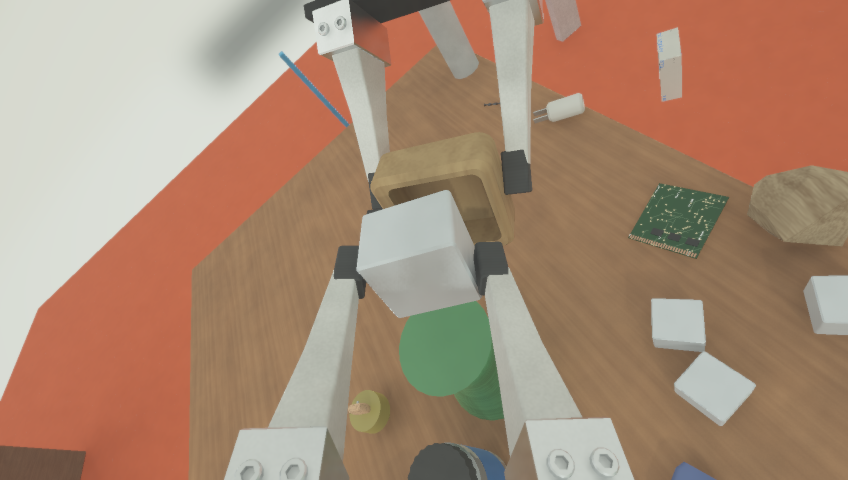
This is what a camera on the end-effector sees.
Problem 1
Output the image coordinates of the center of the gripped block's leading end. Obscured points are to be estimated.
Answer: (421, 231)

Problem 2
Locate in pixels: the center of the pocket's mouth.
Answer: (446, 216)

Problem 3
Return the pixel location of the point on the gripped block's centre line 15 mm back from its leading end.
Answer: (422, 263)

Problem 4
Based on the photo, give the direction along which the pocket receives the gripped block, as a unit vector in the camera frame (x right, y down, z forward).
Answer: [0.17, -0.78, 0.61]

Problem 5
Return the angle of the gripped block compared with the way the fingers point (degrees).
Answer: 6

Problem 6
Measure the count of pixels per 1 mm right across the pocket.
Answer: 2.6

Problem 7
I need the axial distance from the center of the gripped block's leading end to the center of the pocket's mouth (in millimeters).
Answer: 10.9

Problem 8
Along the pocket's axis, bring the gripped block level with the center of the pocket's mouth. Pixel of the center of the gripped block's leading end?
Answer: (425, 210)

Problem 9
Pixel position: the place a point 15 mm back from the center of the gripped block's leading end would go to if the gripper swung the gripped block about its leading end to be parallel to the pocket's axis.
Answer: (413, 264)

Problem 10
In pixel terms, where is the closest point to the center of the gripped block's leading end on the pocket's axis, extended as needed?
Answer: (442, 237)

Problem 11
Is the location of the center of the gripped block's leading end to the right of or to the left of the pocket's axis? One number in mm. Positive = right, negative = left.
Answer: -8.3

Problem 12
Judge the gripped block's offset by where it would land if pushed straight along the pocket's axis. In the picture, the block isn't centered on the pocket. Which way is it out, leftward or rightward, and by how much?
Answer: Leftward, 8.3 mm

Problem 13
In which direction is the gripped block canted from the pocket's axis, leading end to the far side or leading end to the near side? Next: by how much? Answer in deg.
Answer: 5 degrees to the far side

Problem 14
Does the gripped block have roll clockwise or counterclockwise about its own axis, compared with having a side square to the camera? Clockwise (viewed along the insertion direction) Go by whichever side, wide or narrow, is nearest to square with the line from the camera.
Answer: counterclockwise

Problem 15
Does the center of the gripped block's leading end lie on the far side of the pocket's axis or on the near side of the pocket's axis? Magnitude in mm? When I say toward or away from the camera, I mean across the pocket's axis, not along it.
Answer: 0.9 mm to the near side

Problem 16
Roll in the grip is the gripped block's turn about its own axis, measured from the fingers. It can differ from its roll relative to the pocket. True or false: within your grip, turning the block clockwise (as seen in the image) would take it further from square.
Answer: False

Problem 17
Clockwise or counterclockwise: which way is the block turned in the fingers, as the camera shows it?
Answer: counterclockwise

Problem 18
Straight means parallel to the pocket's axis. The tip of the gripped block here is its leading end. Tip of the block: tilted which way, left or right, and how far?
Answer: 11° to the left

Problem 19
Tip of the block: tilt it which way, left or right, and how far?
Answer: 11° to the right

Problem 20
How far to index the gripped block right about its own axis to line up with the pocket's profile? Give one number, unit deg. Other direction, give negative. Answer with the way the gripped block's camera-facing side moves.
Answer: -1
